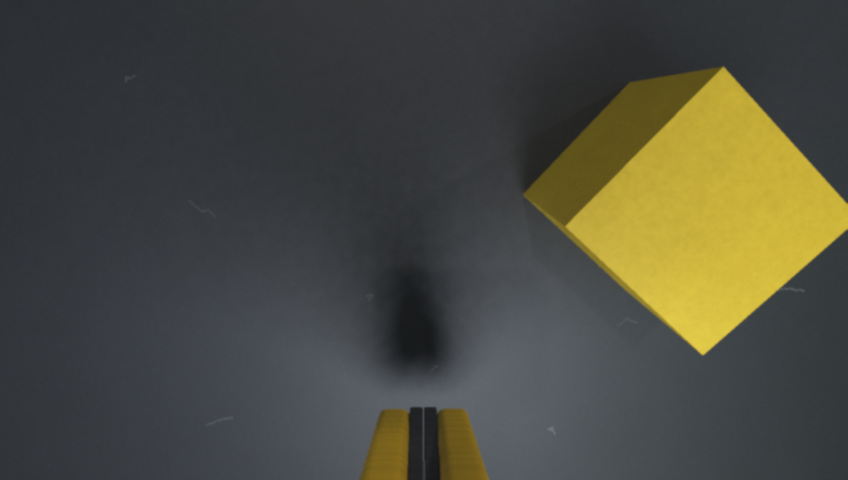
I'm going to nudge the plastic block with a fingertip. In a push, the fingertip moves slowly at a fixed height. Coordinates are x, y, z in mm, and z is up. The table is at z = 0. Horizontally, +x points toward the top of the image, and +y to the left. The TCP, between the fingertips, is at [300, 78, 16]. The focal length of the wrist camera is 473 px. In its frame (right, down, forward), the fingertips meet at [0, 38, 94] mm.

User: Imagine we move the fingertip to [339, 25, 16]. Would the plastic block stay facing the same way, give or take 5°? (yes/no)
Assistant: no
